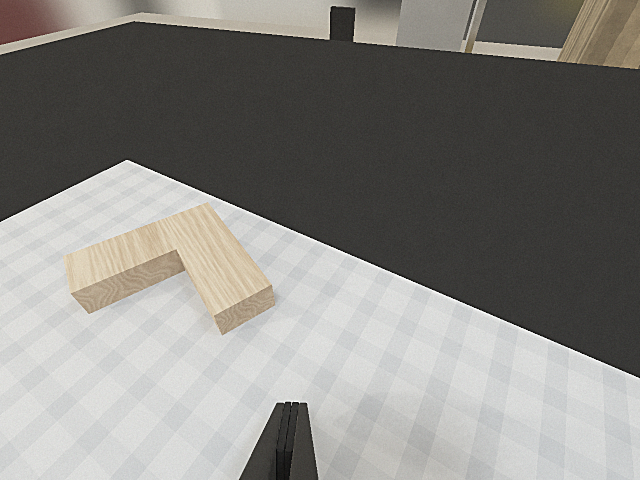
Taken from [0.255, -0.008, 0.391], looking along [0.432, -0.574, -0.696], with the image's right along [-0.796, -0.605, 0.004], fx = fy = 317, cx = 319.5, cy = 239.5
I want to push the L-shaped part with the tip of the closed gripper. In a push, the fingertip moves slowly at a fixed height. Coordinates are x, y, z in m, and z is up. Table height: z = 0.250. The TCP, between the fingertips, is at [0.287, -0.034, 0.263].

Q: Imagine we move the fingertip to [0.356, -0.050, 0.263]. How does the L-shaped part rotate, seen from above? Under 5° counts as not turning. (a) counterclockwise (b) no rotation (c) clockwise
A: b

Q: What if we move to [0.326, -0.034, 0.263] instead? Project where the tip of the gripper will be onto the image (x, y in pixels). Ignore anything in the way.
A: [221, 353]

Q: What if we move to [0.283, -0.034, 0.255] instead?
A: [299, 427]
